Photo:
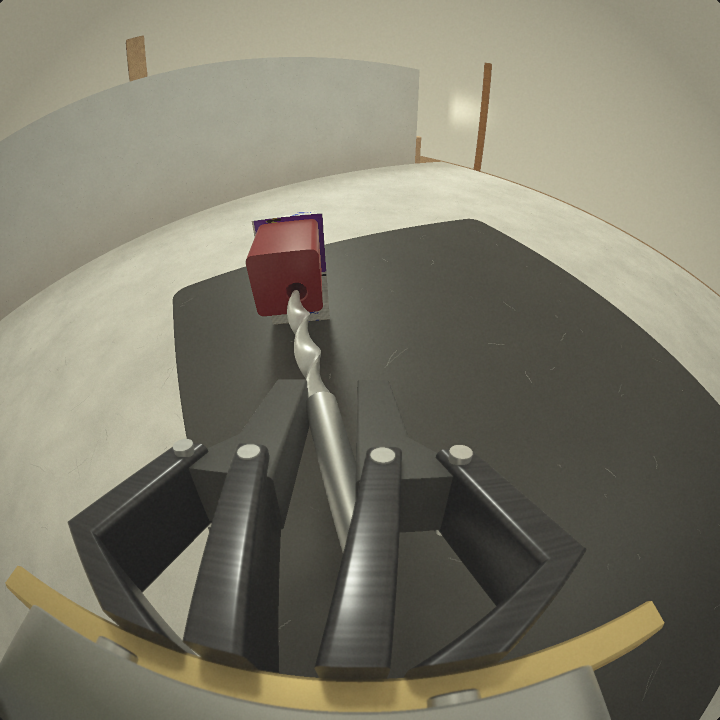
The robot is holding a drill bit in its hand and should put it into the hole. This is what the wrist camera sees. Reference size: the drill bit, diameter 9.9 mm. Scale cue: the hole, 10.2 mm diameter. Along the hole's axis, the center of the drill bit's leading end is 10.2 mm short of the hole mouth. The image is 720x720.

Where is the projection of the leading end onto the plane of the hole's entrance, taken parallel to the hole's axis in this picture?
(295, 287)
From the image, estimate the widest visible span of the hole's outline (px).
20 px
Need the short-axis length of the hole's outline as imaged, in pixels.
17 px
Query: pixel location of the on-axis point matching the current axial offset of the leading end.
(295, 304)
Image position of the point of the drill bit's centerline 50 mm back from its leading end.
(313, 373)
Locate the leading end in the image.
(295, 299)
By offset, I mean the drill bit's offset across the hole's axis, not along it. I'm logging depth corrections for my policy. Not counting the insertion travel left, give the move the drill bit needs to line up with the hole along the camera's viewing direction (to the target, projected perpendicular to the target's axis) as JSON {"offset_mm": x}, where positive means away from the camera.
{"offset_mm": 2.9}
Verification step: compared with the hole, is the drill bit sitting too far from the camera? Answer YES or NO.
NO
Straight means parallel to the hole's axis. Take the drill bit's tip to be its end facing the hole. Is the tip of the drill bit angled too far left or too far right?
Too far left
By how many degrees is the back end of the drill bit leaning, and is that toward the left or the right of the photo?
9°, toward the right.
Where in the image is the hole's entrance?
(296, 292)
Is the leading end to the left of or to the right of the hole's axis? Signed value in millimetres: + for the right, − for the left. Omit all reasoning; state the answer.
-0.5
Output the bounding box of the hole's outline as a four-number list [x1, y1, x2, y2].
[286, 283, 306, 300]
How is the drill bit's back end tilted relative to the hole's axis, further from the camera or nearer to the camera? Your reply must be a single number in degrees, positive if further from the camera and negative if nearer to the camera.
-4
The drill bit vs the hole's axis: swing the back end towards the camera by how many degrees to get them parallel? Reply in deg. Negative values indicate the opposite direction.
-4
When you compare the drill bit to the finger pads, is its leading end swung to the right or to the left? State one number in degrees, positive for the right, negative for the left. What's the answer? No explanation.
-16
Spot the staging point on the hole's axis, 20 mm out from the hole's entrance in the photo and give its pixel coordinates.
(295, 316)
